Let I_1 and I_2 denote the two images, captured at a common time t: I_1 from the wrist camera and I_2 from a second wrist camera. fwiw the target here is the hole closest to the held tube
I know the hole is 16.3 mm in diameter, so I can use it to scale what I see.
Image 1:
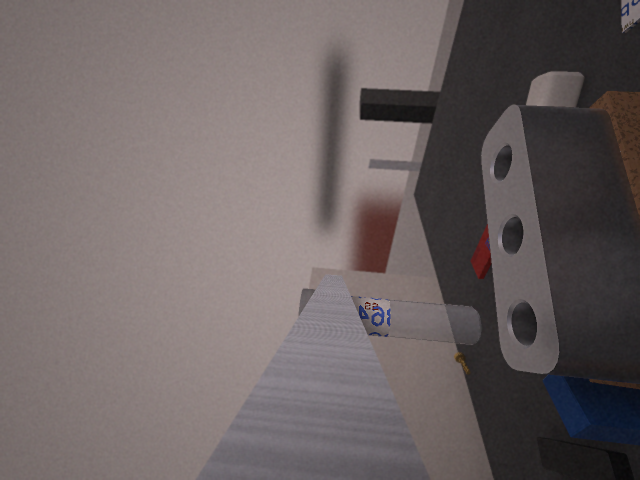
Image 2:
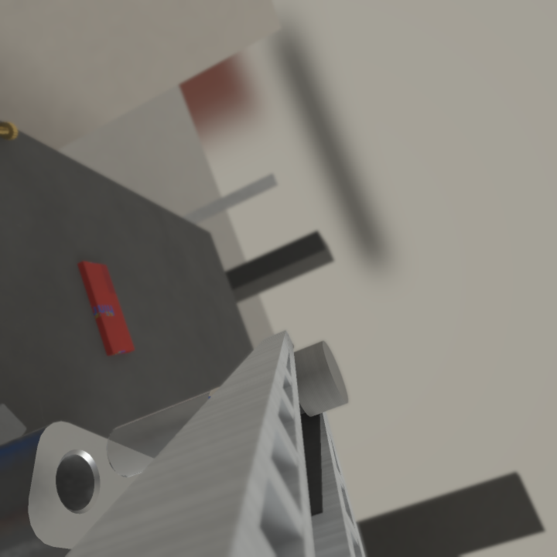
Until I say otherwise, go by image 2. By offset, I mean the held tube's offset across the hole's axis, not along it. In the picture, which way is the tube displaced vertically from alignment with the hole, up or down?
Up

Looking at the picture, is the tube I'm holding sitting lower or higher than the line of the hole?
higher

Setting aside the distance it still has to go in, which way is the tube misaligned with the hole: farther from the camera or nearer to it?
Nearer
